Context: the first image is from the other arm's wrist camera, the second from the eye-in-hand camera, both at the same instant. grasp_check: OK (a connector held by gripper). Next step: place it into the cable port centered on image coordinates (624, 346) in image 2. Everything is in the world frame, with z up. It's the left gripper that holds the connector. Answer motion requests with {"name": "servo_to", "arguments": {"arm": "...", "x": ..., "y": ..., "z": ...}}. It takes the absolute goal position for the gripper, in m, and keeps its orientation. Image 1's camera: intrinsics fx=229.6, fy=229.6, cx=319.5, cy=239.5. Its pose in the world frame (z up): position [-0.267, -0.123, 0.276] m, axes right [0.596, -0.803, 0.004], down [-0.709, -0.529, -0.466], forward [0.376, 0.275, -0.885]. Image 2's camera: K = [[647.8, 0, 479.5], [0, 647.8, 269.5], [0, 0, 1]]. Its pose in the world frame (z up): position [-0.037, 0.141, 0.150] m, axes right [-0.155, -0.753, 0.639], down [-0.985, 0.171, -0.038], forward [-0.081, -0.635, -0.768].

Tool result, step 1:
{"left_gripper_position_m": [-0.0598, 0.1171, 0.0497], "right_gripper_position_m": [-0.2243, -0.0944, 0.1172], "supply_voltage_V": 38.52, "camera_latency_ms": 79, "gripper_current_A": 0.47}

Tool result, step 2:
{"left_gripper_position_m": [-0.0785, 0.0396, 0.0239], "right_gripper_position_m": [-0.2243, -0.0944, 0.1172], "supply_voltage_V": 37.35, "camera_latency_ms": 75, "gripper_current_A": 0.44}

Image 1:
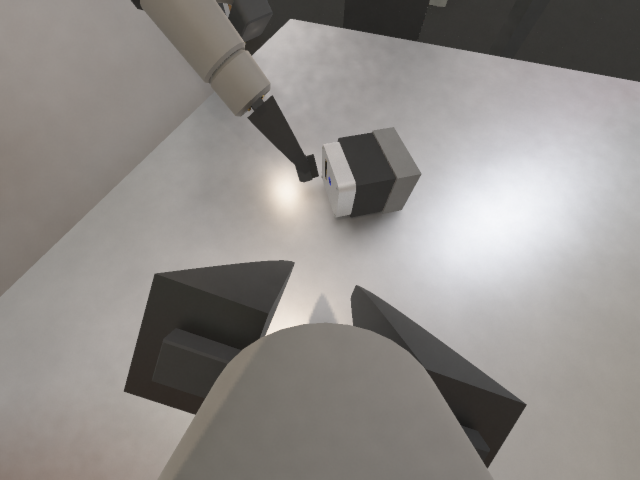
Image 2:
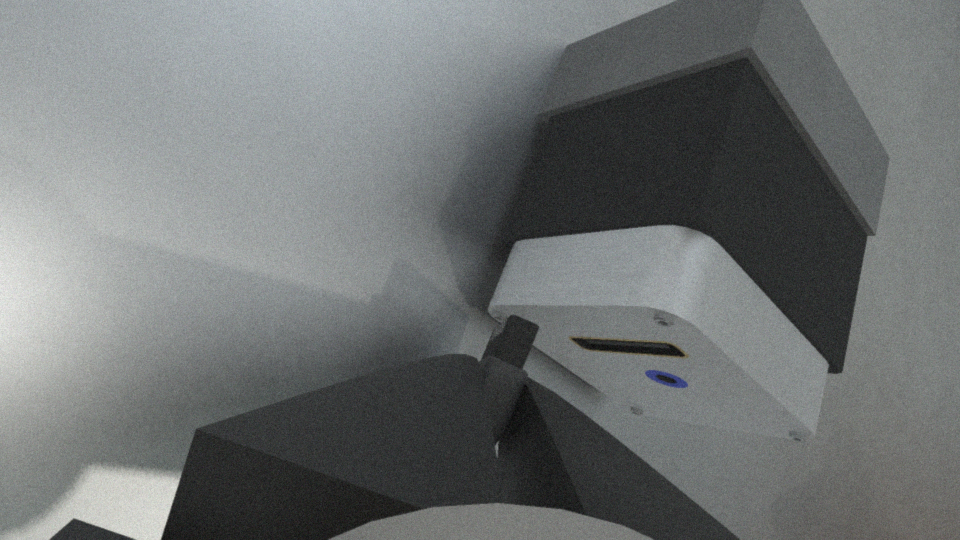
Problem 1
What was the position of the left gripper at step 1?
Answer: [-0.0598, 0.1171, 0.0497]
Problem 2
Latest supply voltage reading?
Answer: 37.35 V
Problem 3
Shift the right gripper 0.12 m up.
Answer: {"name": "servo_to", "arguments": {"arm": "right", "x": -0.2243, "y": -0.0944, "z": 0.2372}}
